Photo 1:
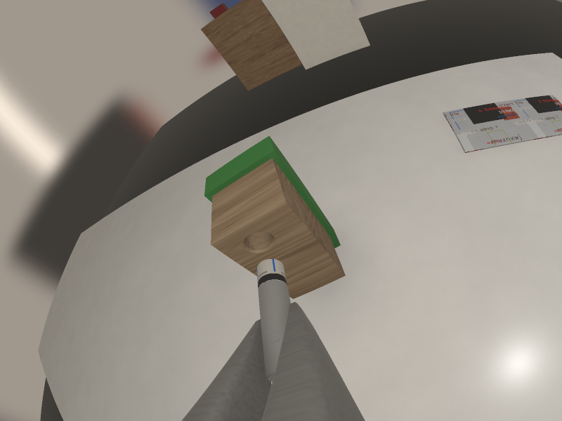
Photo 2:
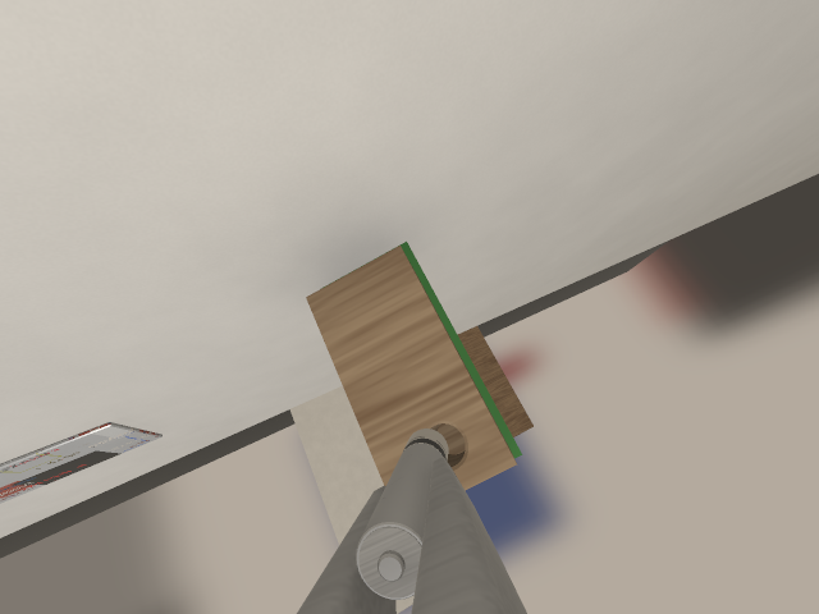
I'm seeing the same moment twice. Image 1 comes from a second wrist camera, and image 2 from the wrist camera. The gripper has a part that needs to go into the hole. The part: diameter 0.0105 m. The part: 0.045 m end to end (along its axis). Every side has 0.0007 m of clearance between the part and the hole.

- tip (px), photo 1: [270, 268]
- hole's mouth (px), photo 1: [259, 243]
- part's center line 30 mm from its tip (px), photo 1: [279, 335]
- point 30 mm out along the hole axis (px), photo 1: [270, 308]
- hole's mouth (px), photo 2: [443, 445]
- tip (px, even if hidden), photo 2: [427, 449]
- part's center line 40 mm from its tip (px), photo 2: [397, 544]
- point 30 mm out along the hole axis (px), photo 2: [427, 461]
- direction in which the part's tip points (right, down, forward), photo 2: [0.16, 0.02, 0.99]
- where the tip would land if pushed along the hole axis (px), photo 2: [434, 443]
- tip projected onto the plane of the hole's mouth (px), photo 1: [265, 242]

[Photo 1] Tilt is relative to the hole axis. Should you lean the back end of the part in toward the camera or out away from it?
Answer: away

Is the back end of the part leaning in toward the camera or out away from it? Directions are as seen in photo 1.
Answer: toward

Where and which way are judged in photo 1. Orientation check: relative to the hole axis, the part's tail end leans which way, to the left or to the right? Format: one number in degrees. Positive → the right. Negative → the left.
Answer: -2

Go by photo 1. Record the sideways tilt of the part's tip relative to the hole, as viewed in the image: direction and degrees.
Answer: Right, 2°

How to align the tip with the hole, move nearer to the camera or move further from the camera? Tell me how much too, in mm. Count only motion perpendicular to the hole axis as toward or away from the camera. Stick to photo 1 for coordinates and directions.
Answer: 0 mm

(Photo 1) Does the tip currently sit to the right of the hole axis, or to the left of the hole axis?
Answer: right

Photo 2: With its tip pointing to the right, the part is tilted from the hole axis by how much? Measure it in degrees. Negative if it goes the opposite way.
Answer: -2

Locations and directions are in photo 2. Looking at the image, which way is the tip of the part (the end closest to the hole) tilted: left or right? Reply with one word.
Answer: left
